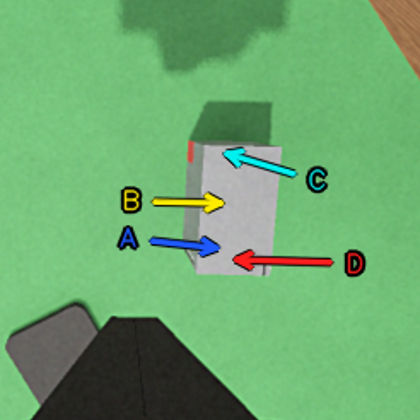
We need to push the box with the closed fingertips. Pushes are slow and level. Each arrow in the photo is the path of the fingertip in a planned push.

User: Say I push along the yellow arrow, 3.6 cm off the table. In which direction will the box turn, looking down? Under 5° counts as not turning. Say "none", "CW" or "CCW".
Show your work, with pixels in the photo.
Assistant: The push goes from [154, 201] to [220, 203].
In the photo, it goes mostly right.
The center of mass is at [225, 203].
The push's line passes through the center of mass.
Pushing right, through the center of mass, slides it with almost no turn.
Answer: none
